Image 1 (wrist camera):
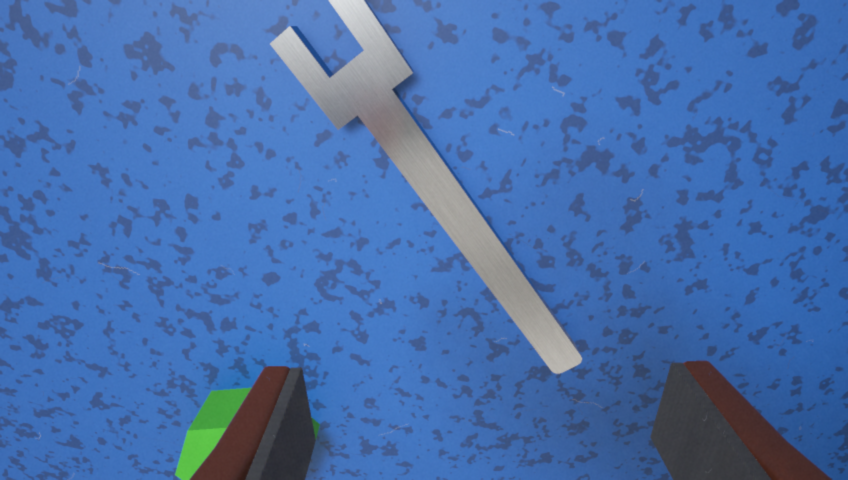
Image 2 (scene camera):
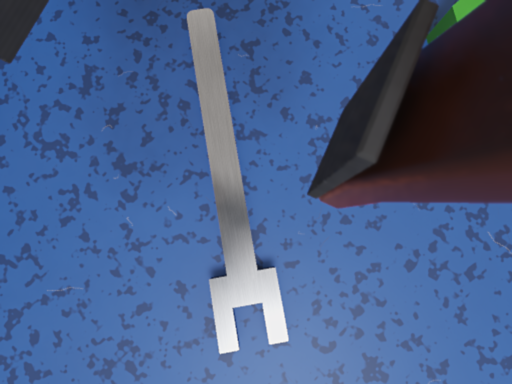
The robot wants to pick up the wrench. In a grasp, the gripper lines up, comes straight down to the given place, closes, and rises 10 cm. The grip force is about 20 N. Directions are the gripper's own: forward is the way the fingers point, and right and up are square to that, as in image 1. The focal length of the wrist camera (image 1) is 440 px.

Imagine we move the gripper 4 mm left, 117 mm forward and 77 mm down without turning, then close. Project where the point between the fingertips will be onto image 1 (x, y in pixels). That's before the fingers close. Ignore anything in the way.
(446, 339)

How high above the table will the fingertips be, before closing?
5 mm

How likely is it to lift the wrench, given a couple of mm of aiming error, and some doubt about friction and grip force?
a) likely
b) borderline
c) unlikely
c

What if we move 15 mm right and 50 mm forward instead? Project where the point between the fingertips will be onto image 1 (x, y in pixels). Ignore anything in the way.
(513, 278)

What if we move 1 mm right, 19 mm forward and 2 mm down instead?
(479, 349)
